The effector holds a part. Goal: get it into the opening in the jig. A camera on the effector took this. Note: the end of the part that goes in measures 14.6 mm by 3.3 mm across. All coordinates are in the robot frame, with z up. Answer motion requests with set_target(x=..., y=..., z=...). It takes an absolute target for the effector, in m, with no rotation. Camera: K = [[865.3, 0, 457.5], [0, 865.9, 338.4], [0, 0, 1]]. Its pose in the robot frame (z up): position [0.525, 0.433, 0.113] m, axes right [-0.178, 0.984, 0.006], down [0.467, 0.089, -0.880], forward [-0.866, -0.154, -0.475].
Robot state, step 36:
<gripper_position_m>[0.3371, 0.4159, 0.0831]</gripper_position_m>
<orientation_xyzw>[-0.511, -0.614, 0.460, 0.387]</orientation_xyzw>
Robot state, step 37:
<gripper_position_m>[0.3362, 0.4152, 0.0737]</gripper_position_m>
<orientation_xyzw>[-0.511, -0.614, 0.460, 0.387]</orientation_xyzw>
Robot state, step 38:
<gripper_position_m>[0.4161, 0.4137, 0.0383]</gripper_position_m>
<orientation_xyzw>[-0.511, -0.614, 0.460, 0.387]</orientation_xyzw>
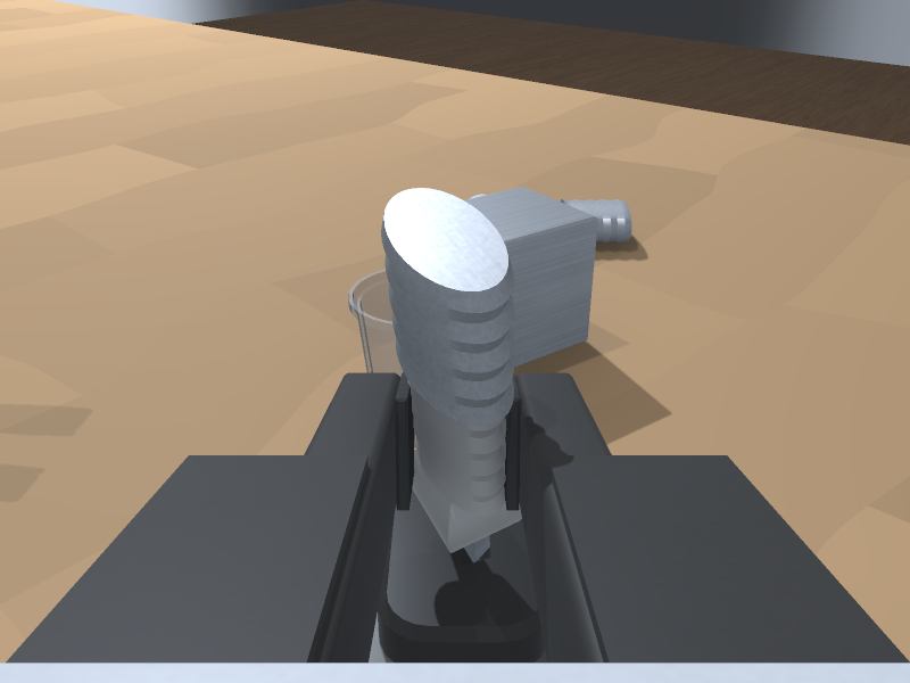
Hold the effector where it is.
set_target(x=0.4161, y=0.4137, z=0.0383)
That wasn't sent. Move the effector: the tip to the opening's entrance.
set_target(x=0.4126, y=0.4151, z=0.0364)
